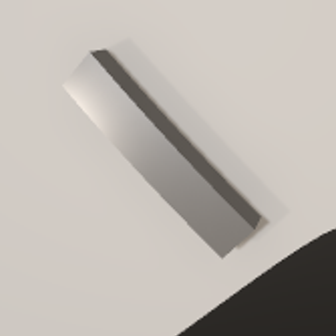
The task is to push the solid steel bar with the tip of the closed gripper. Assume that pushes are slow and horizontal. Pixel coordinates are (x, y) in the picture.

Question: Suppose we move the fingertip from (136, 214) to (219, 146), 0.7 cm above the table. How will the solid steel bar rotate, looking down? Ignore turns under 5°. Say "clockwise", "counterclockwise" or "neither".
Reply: counterclockwise

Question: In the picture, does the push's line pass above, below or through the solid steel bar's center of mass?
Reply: Below it

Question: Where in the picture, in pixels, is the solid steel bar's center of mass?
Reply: (160, 152)

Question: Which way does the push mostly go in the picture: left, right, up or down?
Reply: right
